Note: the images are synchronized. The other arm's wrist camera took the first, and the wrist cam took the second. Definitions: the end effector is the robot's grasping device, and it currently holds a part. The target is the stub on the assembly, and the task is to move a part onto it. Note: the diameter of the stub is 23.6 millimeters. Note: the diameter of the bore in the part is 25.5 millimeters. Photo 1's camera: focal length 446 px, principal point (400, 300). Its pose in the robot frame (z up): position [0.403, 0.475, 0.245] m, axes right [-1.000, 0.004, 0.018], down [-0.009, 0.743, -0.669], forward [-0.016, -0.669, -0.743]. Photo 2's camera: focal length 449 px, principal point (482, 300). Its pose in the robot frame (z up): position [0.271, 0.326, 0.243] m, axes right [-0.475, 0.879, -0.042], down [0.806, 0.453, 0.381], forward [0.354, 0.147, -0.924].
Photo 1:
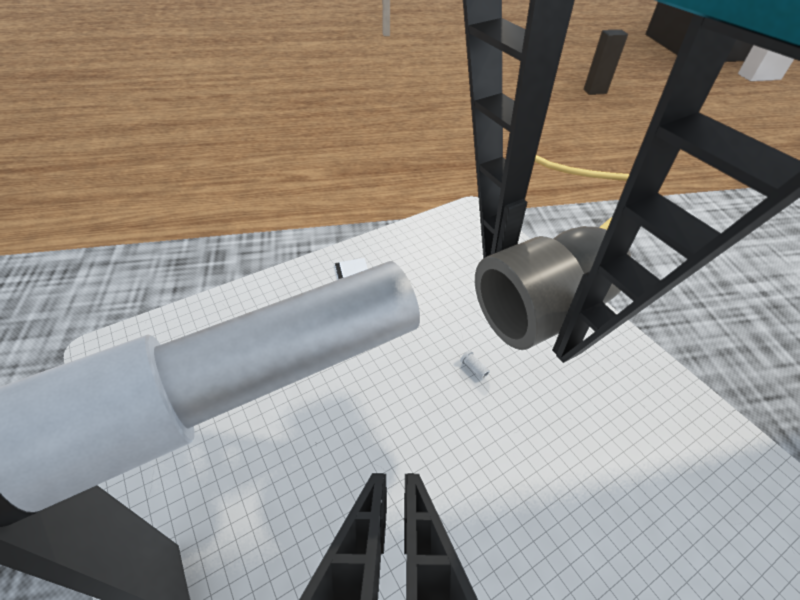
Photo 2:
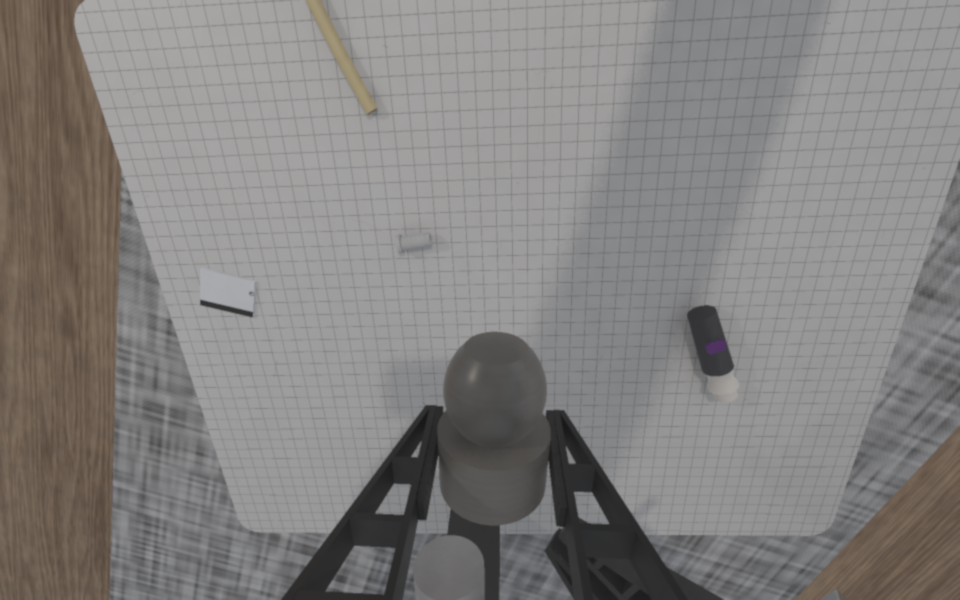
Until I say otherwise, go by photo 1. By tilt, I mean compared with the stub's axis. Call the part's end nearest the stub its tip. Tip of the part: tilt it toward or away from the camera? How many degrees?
Toward, 3°
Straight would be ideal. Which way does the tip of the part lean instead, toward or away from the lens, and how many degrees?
Away from the lens, 3°
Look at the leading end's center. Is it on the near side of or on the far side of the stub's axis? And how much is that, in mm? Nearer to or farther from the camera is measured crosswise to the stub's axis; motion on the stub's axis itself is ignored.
2.9 mm to the near side
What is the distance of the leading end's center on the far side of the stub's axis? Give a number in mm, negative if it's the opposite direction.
-2.9
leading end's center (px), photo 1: (502, 304)
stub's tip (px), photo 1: (401, 295)
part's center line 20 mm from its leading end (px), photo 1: (549, 283)
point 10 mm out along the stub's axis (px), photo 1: (427, 285)
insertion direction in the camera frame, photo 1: [-0.87, 0.35, -0.34]
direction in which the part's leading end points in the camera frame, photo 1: [-0.88, 0.37, -0.29]
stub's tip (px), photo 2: (448, 565)
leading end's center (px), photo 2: (492, 479)
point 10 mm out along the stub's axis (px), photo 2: (447, 544)
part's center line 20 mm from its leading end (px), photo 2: (493, 430)
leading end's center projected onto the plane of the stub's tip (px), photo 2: (492, 549)
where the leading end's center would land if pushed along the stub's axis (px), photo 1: (423, 339)
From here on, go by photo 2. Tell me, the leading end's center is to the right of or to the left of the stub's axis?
right
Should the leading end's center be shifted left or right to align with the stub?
left
